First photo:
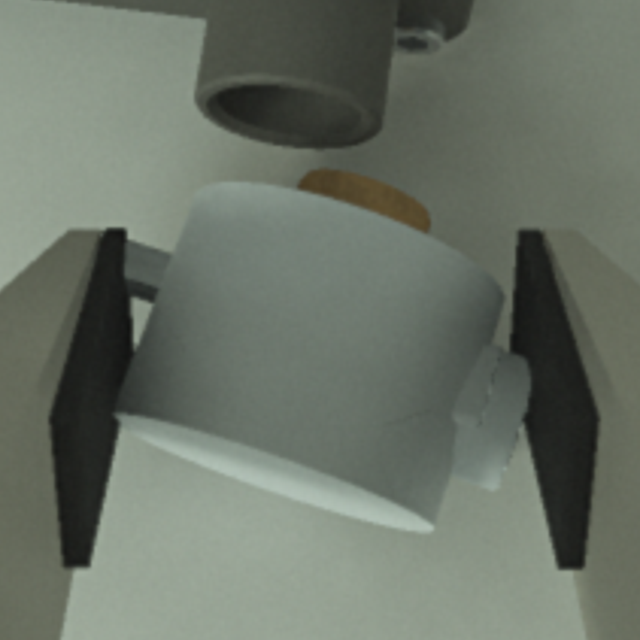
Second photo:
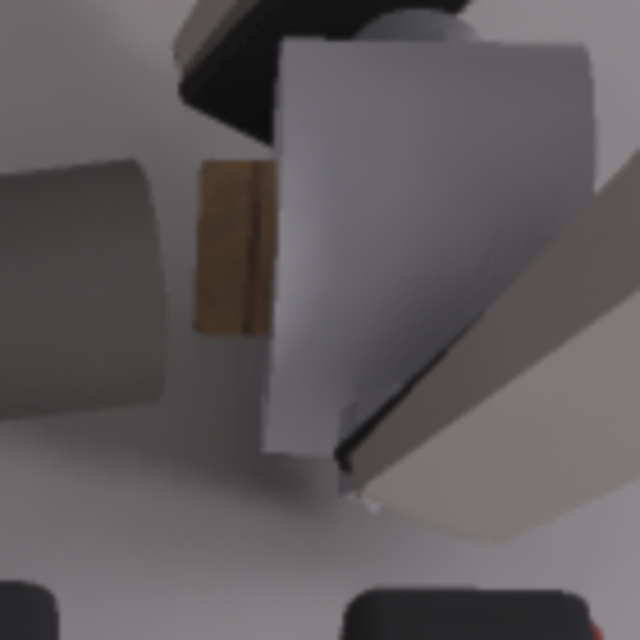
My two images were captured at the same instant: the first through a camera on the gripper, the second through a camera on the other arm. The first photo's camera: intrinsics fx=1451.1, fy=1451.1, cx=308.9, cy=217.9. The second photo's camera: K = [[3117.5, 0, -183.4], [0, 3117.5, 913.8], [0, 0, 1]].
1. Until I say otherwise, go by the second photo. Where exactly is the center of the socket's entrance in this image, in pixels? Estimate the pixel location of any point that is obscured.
[150, 280]
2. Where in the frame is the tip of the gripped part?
[196, 247]
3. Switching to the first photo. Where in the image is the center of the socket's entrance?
[287, 117]
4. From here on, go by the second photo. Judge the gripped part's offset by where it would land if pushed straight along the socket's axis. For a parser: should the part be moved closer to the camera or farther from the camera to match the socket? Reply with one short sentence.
It should be moved closer to the camera.
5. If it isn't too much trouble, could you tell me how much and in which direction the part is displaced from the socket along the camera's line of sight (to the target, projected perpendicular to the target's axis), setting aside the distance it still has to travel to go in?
9.7 mm away from the camera
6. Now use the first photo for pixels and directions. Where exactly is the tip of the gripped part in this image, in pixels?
[366, 197]
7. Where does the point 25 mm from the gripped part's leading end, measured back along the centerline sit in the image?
[279, 449]
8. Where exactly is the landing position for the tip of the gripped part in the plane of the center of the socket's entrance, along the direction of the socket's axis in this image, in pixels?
[372, 149]
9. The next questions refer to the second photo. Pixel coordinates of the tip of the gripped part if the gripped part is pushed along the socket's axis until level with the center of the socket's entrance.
[131, 255]
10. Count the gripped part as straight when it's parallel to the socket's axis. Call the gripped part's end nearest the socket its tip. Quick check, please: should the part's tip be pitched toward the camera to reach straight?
Yes
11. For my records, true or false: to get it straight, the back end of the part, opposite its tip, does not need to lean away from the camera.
False
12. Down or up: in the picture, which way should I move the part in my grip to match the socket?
down
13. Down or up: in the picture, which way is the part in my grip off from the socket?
up
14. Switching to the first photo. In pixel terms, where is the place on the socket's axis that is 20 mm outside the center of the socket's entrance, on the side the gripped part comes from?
[256, 328]
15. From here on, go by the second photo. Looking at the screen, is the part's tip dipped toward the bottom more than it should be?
No
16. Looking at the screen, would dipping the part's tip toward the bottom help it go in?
Yes
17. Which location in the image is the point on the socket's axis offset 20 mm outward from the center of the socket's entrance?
[424, 246]
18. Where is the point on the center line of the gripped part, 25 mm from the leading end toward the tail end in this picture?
[533, 254]
